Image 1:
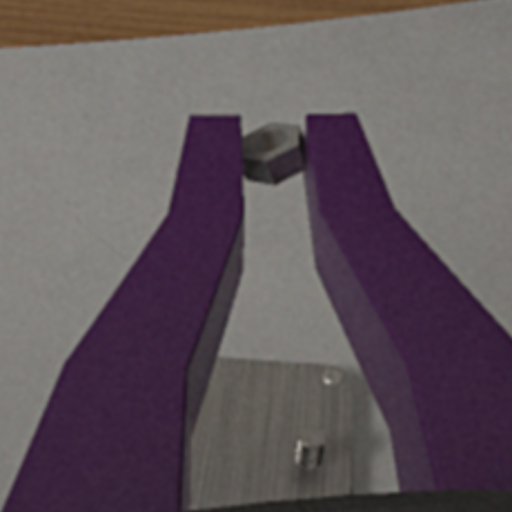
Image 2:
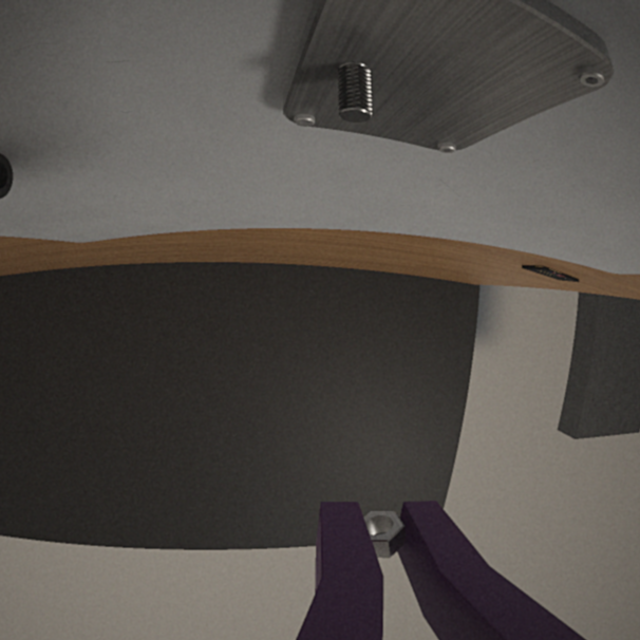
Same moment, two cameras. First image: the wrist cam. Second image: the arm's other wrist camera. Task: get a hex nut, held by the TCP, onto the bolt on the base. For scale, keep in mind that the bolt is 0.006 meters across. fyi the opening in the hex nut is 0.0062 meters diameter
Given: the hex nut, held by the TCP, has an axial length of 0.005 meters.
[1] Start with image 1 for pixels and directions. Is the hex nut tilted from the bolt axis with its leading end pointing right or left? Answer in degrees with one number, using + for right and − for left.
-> 18.0
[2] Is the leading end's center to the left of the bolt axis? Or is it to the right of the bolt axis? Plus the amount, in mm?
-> Left, 10.5 mm
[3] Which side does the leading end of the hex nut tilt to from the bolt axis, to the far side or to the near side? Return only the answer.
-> Near side
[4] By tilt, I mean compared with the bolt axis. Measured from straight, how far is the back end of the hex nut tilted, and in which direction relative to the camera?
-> 2.2°, away from the camera
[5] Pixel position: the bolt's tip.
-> (312, 436)
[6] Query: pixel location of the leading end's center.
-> (277, 166)
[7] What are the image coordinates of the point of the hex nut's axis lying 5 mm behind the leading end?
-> (269, 141)
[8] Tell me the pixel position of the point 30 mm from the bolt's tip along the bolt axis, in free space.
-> (323, 356)
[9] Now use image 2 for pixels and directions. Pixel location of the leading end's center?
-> (378, 524)
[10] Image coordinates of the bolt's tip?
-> (355, 116)
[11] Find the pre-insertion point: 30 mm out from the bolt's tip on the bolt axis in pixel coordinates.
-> (353, 277)
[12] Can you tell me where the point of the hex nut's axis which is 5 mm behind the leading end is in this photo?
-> (381, 541)
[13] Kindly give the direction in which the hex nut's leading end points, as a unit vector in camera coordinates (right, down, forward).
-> [-0.28, -0.90, -0.34]
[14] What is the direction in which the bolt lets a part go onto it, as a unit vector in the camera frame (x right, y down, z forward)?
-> [0.03, -0.96, -0.29]
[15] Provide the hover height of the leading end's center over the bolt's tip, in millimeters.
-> 78.4 mm
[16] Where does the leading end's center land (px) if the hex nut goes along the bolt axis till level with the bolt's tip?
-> (410, 126)
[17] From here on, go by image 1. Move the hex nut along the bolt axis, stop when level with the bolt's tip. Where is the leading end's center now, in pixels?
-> (263, 435)
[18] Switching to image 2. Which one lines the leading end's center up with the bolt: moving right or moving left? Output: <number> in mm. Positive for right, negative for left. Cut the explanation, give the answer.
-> -9.9
